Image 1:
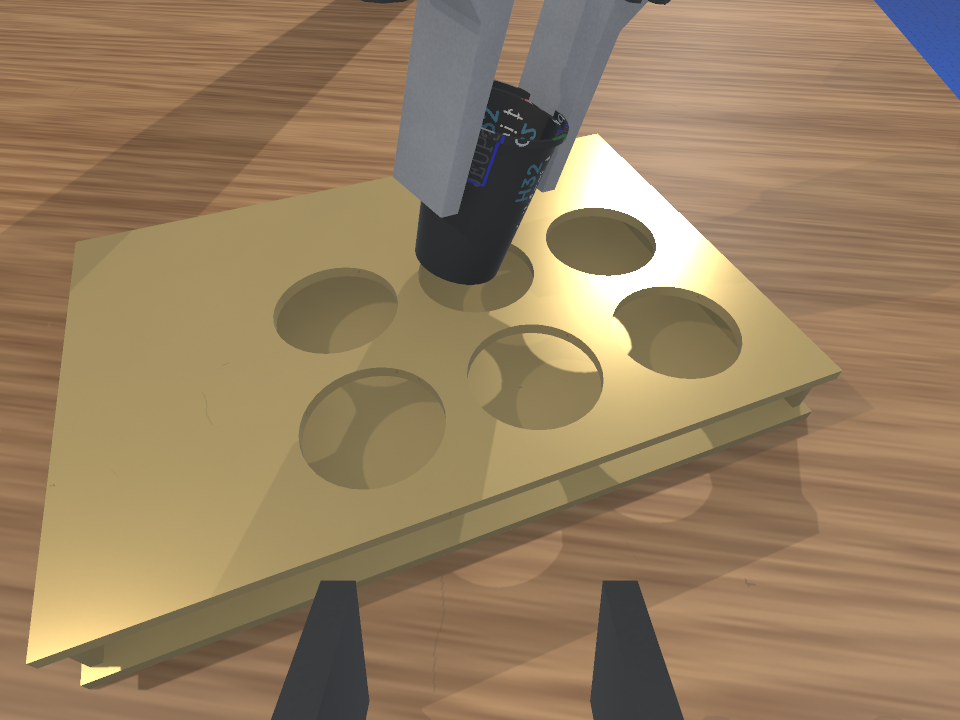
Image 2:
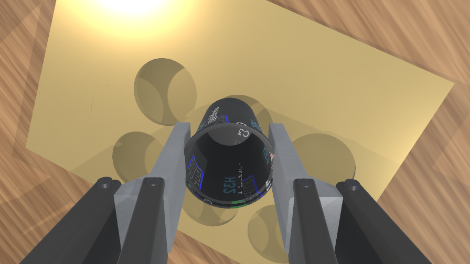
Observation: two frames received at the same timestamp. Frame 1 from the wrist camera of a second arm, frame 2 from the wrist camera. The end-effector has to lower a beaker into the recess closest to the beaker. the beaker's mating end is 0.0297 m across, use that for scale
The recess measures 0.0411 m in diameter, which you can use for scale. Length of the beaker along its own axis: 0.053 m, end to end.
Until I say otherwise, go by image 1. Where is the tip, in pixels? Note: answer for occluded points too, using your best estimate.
(457, 257)
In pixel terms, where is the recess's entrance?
(476, 271)
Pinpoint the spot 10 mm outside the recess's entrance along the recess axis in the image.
(475, 249)
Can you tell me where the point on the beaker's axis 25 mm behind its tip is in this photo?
(475, 193)
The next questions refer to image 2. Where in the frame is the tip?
(229, 122)
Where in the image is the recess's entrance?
(238, 129)
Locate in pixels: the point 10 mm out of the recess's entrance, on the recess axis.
(234, 133)
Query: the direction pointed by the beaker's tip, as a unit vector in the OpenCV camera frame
[-0.01, -0.39, 0.92]
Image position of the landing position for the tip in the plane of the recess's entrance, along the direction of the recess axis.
(232, 120)
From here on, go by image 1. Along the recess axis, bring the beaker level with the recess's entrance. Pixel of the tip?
(457, 270)
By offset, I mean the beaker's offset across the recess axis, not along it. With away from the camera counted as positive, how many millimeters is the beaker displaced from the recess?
1 mm
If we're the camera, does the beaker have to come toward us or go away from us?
toward us
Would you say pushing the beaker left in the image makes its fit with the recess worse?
Yes
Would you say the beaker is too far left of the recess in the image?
Yes
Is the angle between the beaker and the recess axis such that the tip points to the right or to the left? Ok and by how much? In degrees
16 deg left
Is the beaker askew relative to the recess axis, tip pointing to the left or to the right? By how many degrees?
16 deg left
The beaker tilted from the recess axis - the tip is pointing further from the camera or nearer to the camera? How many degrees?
5 deg nearer
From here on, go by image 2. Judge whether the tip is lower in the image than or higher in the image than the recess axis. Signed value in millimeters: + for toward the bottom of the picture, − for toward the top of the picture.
-5
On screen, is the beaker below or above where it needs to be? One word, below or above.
above
